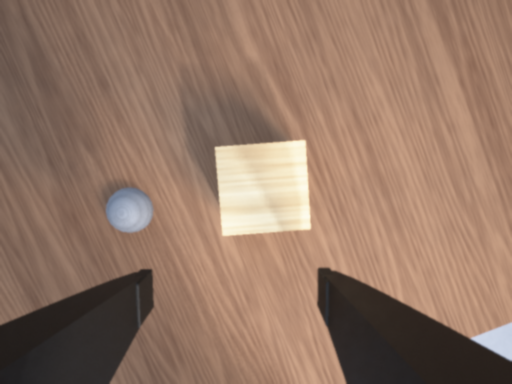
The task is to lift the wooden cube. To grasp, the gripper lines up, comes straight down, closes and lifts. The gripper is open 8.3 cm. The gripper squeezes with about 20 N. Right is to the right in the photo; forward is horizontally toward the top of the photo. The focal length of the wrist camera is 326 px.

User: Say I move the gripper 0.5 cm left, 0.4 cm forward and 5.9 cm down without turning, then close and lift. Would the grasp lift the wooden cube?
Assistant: No.

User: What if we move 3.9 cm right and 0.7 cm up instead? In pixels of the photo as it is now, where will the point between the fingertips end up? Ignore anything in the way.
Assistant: [314, 292]

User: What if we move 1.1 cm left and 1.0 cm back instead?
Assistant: [213, 307]

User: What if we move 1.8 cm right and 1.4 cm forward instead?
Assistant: [271, 260]

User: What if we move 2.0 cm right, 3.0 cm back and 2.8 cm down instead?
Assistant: [272, 317]
